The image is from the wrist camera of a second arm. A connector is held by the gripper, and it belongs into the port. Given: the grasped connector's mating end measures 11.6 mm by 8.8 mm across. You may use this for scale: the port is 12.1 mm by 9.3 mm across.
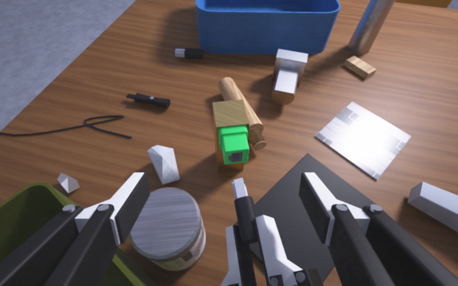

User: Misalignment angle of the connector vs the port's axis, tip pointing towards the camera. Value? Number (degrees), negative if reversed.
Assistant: +1
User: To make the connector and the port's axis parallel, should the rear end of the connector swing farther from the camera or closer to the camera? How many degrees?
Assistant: 1° closer
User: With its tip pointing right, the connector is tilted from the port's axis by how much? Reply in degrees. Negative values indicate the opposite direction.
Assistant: -1
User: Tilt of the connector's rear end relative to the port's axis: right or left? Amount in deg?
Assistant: 1° right
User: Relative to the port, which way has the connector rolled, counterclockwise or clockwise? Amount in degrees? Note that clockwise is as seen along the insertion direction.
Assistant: Unclear from this view: probably between 9° clockwise and 22° counterclockwise. I'd look again from closer, or from another side.
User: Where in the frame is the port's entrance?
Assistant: [236, 157]
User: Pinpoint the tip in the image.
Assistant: [239, 181]
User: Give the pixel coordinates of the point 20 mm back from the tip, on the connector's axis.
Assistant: [245, 207]
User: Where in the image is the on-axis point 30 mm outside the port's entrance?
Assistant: [243, 191]
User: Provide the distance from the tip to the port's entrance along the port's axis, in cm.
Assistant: 2.17
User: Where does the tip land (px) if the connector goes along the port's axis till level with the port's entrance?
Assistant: [234, 157]
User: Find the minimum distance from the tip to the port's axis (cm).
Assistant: 0.14
